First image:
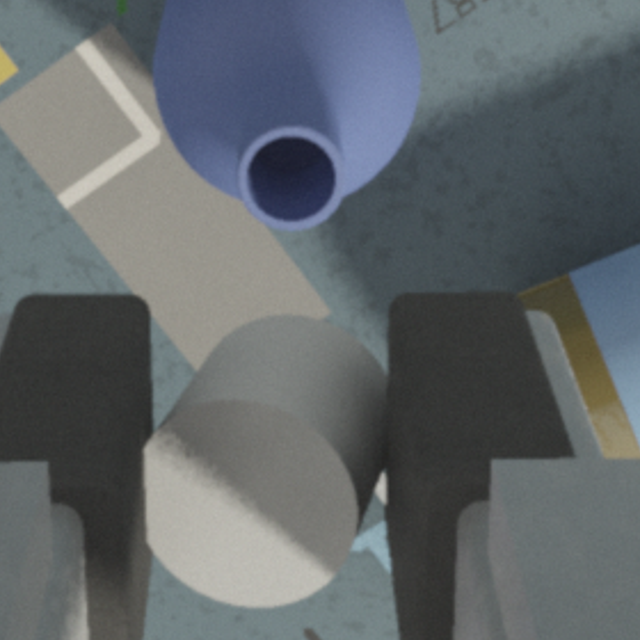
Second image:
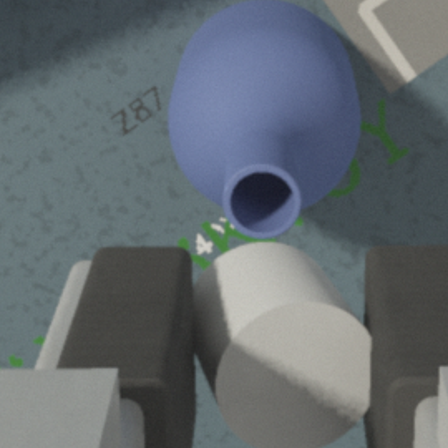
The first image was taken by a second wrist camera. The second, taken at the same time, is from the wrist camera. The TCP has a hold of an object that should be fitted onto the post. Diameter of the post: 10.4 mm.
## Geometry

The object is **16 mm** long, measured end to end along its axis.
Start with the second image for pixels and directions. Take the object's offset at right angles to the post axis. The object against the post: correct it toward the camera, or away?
away
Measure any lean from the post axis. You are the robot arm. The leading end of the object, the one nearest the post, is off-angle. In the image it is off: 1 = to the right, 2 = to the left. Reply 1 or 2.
2
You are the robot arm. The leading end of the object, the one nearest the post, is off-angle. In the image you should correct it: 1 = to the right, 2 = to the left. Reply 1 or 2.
1
